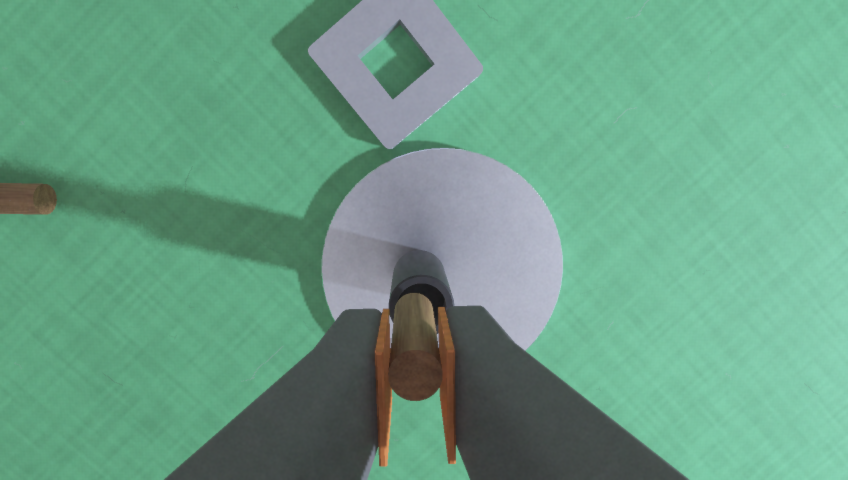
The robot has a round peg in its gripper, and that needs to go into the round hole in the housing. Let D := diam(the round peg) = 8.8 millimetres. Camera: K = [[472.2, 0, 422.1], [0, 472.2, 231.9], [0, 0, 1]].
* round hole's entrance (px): (421, 307)
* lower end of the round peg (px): (413, 311)
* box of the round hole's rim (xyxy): [396, 283, 446, 331]
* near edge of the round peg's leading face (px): (412, 292)
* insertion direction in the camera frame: [-0.03, -0.15, 0.99]
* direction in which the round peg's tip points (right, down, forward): [-0.03, -0.15, 0.99]
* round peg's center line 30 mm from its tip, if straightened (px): (415, 368)
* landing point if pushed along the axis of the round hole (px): (413, 307)
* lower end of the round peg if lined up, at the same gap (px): (421, 311)
